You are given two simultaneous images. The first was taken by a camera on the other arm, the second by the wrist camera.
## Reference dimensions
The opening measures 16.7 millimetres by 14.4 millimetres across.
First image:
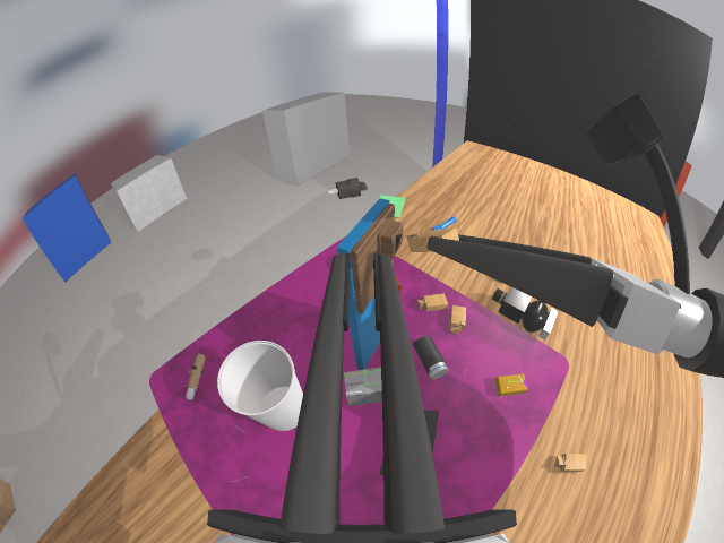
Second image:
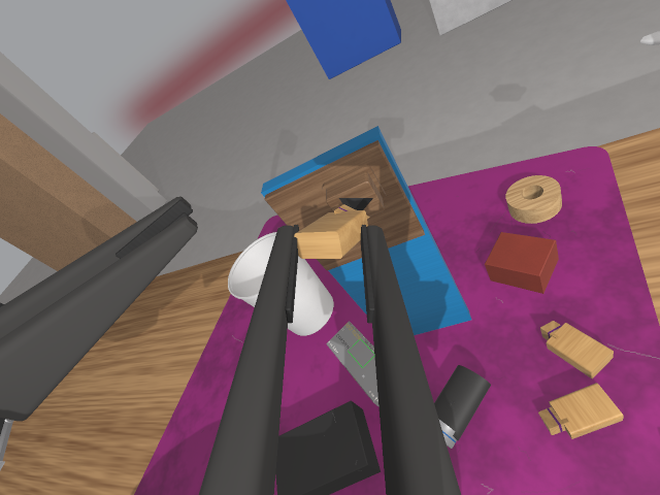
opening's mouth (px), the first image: (398,240)
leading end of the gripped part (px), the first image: (411,242)
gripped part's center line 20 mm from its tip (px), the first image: (432,240)
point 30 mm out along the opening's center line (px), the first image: (435,251)
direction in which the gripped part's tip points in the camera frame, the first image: [-0.61, -0.02, 0.79]
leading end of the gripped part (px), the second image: (354,217)
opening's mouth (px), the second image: (355,205)
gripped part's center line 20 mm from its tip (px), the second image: (336,231)
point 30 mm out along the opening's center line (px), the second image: (358,250)
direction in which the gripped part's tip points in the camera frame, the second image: [0.44, -0.36, 0.82]
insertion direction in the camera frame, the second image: [0.00, -0.71, 0.70]
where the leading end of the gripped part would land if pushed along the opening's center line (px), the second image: (353,202)
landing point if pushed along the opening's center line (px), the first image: (398,238)
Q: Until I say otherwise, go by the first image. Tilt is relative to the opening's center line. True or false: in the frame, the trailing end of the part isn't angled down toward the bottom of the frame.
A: True
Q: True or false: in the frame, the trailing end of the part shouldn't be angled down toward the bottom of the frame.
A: False
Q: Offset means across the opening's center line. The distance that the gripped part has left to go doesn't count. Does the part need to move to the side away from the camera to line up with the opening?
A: Yes
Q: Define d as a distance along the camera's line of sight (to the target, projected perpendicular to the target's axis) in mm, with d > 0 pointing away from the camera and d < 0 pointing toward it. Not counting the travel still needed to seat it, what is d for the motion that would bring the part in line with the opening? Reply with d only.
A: 1.4
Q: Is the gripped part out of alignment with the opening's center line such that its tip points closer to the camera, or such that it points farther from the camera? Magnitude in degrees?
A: 31° farther
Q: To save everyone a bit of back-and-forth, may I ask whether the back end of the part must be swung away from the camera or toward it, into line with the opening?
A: Away
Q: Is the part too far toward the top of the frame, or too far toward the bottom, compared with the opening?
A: Too far toward the top
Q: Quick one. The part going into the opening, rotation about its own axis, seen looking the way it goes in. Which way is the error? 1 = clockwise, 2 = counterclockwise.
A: 1
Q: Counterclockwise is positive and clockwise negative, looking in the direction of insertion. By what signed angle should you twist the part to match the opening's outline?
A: +12°
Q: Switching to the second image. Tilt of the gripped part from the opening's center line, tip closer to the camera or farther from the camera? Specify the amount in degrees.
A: 25° farther
